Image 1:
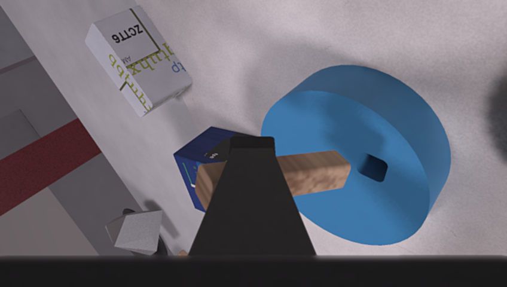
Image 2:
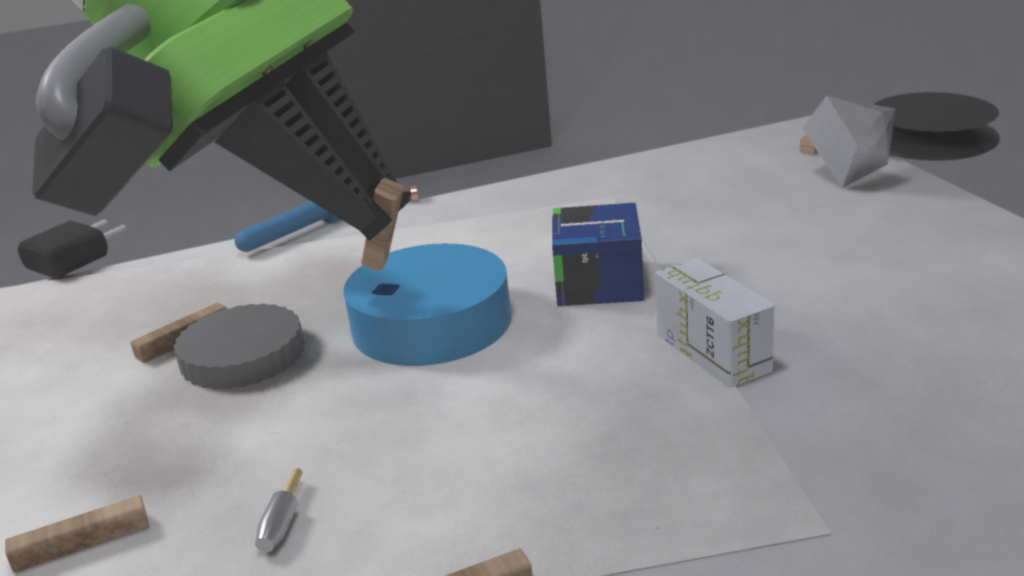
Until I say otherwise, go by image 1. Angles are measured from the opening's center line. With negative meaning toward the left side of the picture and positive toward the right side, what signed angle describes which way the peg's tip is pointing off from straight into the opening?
+29°

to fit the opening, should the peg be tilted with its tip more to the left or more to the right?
left

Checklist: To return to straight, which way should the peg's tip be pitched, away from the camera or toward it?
The tip should be pitched 9° toward the camera.

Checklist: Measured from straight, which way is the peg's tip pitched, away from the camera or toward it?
The tip is pitched 9° away from the camera.

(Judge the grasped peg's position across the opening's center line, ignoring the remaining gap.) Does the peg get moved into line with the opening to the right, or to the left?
right

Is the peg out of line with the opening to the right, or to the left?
left

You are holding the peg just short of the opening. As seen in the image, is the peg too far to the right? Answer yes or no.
No

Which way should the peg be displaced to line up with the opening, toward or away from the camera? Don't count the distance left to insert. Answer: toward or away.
away

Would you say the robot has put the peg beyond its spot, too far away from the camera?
No

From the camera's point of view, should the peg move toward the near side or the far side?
Toward the far side.
